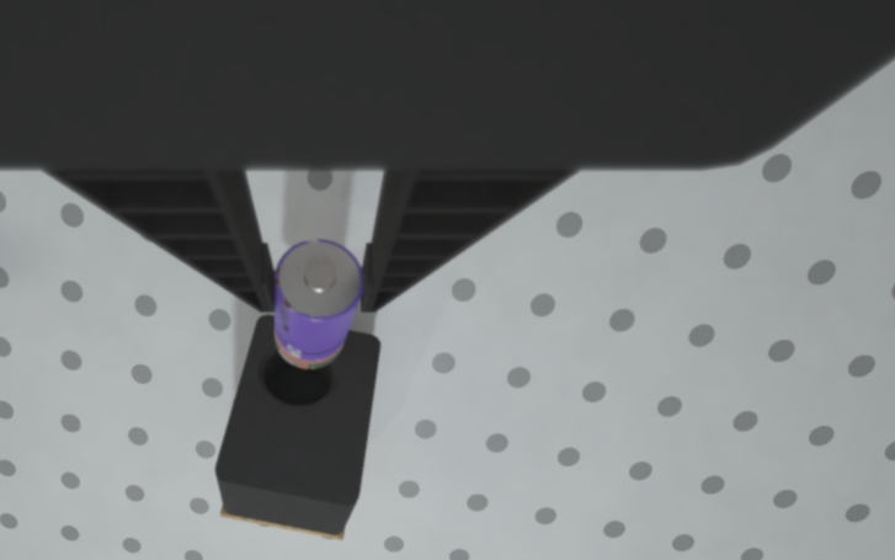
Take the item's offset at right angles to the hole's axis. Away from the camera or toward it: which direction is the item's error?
Away from the camera.
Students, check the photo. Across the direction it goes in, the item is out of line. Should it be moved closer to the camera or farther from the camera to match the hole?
Closer
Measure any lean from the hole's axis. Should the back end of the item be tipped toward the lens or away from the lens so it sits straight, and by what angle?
Away from the lens, 13.5°
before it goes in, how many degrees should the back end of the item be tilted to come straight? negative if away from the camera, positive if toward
-13.5°
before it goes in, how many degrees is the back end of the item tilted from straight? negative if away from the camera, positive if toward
+13.5°
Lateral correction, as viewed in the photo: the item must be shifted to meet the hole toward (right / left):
Left
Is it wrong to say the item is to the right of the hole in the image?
No
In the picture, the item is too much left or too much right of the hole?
Too much right
